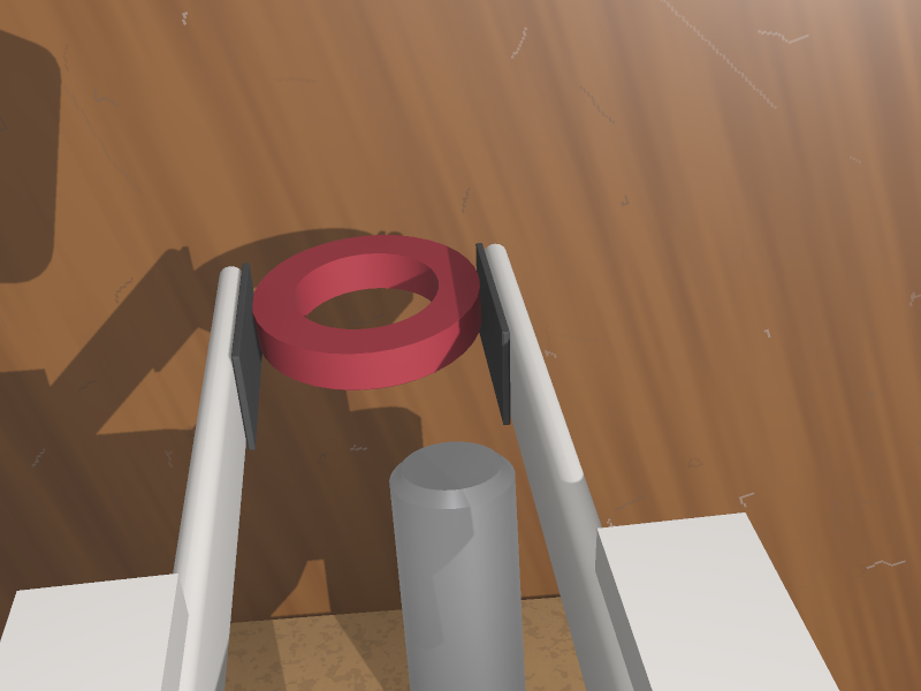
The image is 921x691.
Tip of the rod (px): (451, 464)
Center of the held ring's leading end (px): (370, 324)
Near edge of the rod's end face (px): (455, 489)
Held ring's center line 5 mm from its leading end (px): (366, 295)
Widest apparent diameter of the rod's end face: 100 px
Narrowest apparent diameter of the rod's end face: 48 px
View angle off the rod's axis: 62 deg
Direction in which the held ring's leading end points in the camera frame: [0.06, 0.82, 0.56]
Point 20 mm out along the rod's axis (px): (442, 345)
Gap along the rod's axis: 24 mm
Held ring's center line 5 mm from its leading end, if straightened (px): (367, 292)
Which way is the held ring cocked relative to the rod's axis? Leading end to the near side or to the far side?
Far side
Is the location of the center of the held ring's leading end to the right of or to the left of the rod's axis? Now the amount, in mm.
10 mm left
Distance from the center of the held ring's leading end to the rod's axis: 10 mm
